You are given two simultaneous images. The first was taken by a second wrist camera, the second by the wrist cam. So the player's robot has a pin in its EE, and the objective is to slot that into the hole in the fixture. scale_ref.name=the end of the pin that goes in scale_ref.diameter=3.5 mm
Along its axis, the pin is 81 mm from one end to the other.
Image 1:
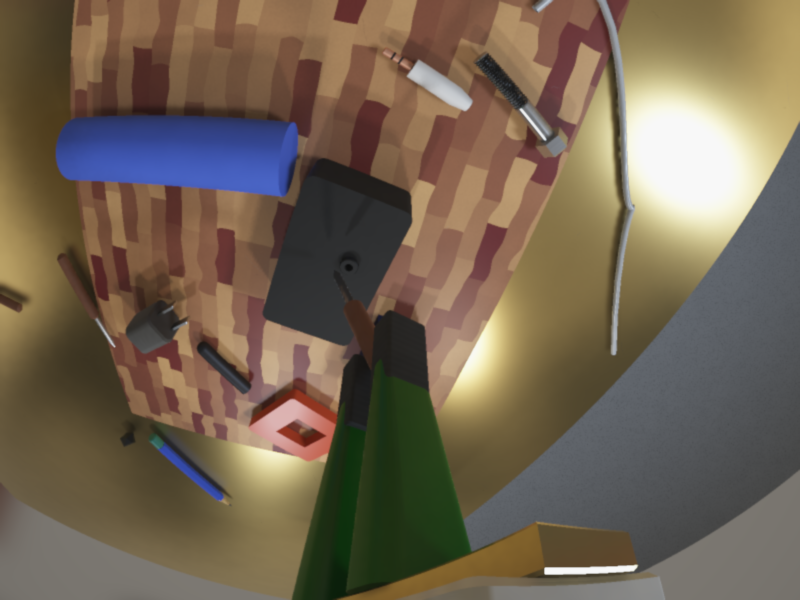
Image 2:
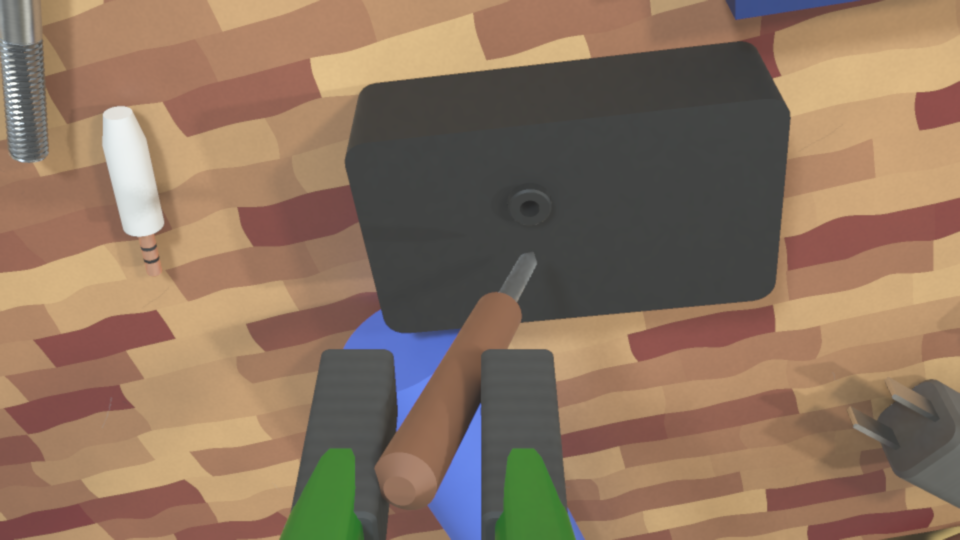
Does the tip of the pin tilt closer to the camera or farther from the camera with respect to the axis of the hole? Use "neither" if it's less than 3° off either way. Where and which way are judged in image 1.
farther
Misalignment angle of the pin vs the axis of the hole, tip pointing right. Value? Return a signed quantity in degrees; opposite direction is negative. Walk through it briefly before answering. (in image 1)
Tip at (334, 270)
50 mm back along its center line: (369, 341)
If it were straight, that would be at (314, 352)
The difference has a component of 51.5 px right
At about 3.0 px/mm, that's 51.5 / 3.0 = 17.2 mm
Its rear end leans asin(17.2 / 50) = 20° that way, so its tip points left
Answer: -20
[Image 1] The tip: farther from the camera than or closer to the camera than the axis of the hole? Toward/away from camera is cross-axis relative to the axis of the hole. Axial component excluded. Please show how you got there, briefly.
Image 1: tip at (334, 270), hole at (348, 267)
Image 2: tip at (532, 252), hole at (529, 208)
Let g be the gap along the axis, d the offset away from image 1's camera, and s the offset to the right in image 1
s ≈ -5.8 mm
In image 1 it looks 2.4 mm out along the axis: 0.55 g + 0.83 d + 0.02 s = 2.4
In image 2 it looks 8.5 mm out along the axis: 0.57 g - 0.15 d - 0.81 s = 8.5
Solving: g = 6.4 mm, d = -1.2 mm
Answer: closer
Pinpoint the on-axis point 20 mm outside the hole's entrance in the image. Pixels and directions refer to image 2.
(534, 273)
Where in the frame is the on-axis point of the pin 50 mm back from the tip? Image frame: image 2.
(468, 368)
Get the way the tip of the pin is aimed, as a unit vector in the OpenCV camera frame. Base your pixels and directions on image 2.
[0.24, -0.35, 0.91]
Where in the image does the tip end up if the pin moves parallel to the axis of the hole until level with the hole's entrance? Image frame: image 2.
(531, 233)
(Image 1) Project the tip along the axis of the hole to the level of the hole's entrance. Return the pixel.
(336, 262)
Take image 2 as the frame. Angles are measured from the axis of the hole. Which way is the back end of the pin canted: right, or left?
It's canted left.
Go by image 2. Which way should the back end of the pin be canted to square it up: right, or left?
It should be canted right.
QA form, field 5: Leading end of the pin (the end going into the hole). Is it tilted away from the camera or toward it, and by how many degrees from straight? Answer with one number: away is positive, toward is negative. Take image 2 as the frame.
18°
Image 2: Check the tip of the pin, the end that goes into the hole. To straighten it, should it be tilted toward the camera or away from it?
Toward the camera
